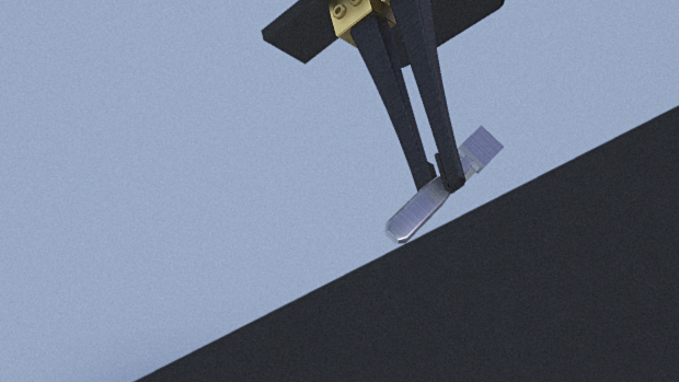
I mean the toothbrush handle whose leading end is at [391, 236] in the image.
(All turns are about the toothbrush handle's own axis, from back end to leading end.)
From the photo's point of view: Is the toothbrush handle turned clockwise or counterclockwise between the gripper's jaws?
counterclockwise

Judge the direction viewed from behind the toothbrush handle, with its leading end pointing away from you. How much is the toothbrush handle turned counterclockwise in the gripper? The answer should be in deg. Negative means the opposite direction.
-10

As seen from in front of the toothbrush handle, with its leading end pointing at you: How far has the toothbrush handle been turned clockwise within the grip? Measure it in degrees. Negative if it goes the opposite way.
-10
